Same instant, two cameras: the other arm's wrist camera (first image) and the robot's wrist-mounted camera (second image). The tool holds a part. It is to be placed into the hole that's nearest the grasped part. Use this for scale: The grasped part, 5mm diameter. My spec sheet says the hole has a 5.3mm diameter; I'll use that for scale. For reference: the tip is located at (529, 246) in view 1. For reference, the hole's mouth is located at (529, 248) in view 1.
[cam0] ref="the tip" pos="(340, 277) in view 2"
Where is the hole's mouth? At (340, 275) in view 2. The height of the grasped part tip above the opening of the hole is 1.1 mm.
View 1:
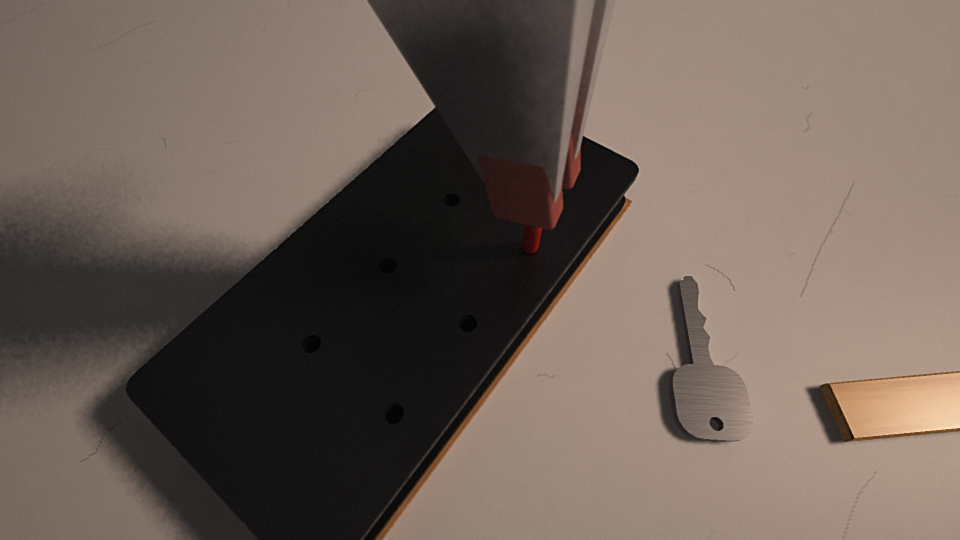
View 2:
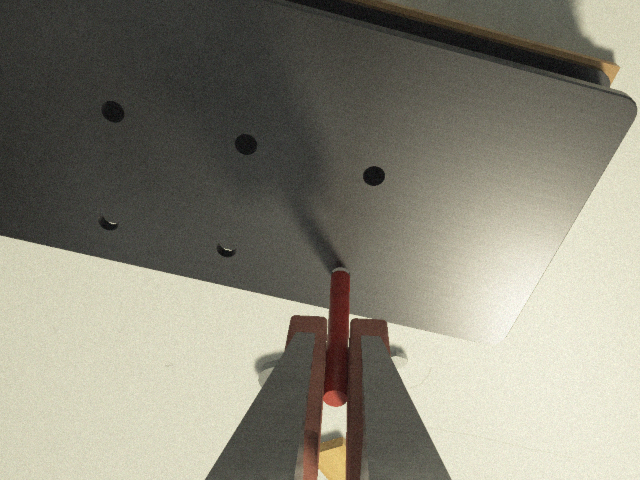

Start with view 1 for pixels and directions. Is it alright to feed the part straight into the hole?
Yes. It's lined up and straight, so slide it straight in.
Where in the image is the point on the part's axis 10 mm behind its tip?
(533, 228)
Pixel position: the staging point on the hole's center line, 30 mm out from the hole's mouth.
(540, 185)
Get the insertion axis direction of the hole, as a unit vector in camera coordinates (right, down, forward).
[0.01, 0.47, 0.88]
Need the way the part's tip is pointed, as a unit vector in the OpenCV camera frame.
[0.01, 0.47, 0.88]
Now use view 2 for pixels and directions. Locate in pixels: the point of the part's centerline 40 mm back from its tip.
(335, 397)
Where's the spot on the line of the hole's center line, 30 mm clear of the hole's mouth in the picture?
(336, 358)
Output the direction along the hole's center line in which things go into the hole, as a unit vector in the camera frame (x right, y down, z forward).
[0.06, -0.56, 0.82]
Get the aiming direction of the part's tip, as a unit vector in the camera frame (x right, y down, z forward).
[0.06, -0.56, 0.82]
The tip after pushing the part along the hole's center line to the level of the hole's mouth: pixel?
(340, 275)
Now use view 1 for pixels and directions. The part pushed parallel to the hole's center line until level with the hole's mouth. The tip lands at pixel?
(529, 248)
